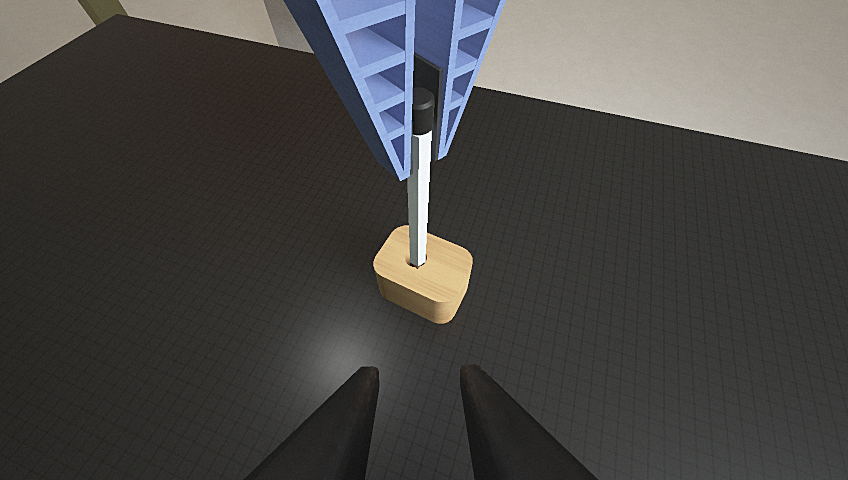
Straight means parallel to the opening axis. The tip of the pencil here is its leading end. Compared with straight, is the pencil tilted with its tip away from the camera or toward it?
It's tilted with its tip away from the camera.

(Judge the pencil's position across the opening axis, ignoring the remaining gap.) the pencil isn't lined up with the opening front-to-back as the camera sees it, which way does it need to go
back, away from the camera

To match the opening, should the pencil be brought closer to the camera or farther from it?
Farther
